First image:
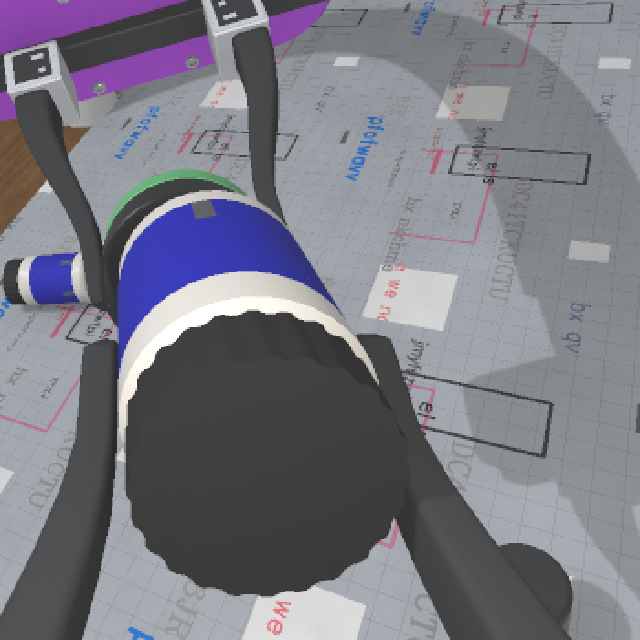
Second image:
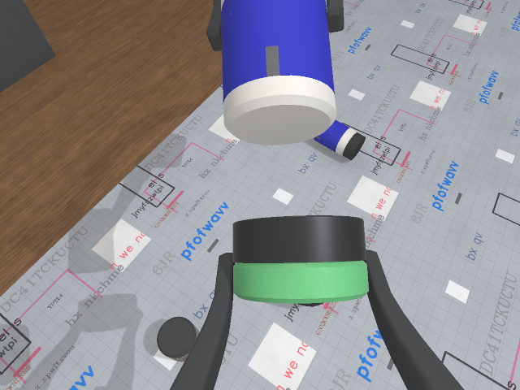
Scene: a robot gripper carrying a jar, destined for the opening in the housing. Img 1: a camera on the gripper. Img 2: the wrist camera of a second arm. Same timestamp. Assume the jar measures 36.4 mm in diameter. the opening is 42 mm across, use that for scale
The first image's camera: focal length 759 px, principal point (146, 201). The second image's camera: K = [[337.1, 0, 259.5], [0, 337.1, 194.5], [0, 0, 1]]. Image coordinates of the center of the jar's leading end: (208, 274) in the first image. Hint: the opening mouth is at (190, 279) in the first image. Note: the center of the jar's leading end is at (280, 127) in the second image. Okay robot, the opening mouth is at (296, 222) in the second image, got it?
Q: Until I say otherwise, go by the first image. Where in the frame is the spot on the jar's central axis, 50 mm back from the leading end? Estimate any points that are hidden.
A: (249, 416)
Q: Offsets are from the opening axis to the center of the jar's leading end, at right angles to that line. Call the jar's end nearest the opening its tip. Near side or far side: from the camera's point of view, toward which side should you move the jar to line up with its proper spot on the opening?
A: Far side
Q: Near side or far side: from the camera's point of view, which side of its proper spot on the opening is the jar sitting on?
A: Near side
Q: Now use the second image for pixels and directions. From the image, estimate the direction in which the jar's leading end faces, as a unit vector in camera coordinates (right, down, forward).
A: [0.04, 0.98, -0.20]
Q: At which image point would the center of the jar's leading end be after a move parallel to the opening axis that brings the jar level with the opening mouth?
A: (283, 219)
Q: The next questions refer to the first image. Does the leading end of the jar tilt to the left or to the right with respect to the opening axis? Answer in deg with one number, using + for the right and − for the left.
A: -1
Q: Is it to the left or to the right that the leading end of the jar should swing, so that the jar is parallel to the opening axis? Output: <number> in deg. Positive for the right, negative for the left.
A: +1
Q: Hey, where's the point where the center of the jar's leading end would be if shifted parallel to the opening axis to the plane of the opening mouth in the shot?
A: (198, 227)
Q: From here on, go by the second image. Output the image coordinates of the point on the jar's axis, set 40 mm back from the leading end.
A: (273, 20)
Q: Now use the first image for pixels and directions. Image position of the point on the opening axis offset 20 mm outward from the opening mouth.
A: (195, 314)
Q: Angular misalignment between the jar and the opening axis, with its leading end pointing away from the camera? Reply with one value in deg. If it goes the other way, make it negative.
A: -2
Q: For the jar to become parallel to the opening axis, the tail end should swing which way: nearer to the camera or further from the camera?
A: Nearer
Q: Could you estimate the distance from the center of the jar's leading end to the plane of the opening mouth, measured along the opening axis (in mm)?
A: 29.8 mm
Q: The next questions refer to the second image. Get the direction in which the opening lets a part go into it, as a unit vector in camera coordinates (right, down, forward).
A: [0.02, 0.99, -0.17]
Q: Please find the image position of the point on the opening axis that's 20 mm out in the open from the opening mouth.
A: (294, 166)
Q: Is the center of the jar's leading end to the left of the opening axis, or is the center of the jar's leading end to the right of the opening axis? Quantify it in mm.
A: Left, 4.4 mm
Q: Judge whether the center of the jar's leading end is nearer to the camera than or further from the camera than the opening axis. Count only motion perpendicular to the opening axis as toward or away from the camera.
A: Nearer
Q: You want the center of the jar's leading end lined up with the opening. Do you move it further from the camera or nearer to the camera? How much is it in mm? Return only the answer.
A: Further, 12.7 mm
